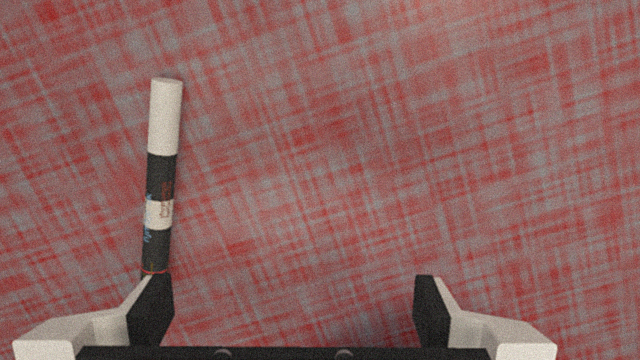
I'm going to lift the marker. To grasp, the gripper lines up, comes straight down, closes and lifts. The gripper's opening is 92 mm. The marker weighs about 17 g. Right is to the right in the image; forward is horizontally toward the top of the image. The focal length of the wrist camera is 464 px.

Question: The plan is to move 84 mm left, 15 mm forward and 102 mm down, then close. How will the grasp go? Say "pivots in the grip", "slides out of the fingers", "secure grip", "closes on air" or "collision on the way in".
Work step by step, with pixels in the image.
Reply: Open fingertips: (79, 174) and (238, 175)
Their height above the table: 7 mm
Way in: clear.
The fingers overlap it by 9 mm from their tips.
Width at the pads: 18 mm
Once gripped, the pads press on it head-on.
Weight: about 17 g
Center of mass: (159, 198), 15 mm horizontally from the middle of where it's gripped
The pads can hold that.
Answer: secure grip
